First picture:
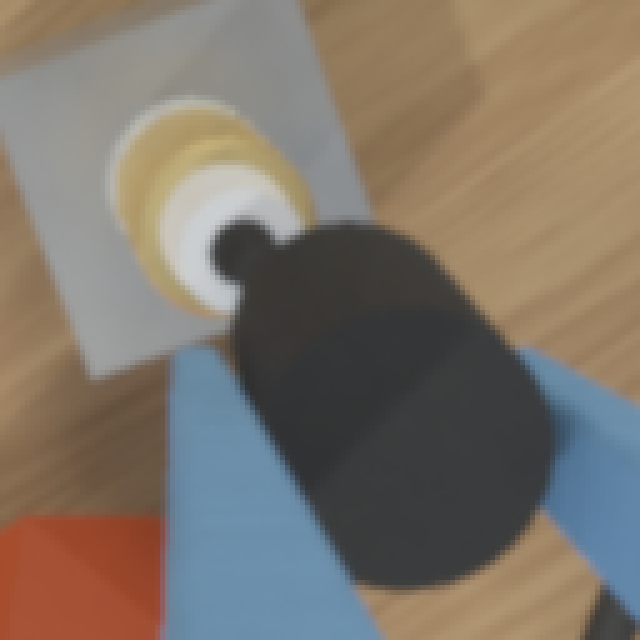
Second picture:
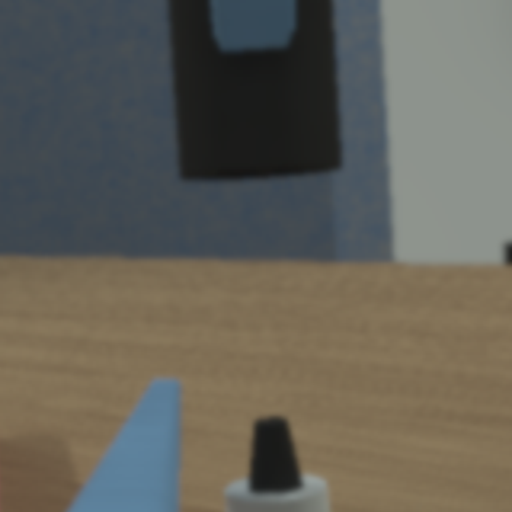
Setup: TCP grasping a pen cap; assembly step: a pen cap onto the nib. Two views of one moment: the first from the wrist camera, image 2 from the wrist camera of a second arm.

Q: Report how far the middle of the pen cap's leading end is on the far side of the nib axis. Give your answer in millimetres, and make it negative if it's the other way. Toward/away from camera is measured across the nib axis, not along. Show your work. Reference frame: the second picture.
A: The second picture: leading end at [261, 174], nib at [270, 420]
The first picture: leading end at [346, 335], nib at [255, 268]
Let g be the gap along the axis, d the offset away from the second picture's camera, and s the offset to the right in the second picture
s ≈ 0.7 mm
In the second picture it looks 24.8 mm out along the axis: 0.98 g + 0.21 d = 24.8
In the first picture it looks 7.7 mm out along the axis: 0.24 g - 0.73 d - 0.64 s = 7.7
Solving: g = 25.9 mm, d = -2.7 mm
Answer: -2.7
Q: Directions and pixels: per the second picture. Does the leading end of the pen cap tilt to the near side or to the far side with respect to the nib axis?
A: Near side
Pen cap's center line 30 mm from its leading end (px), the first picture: [397, 436]
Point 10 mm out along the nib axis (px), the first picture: [273, 292]
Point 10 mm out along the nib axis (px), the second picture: [264, 327]
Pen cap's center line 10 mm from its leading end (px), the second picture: [254, 74]
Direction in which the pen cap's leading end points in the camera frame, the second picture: [0.07, 1.00, 0.07]
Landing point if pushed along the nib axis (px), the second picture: [278, 425]
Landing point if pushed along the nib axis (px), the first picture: [289, 266]
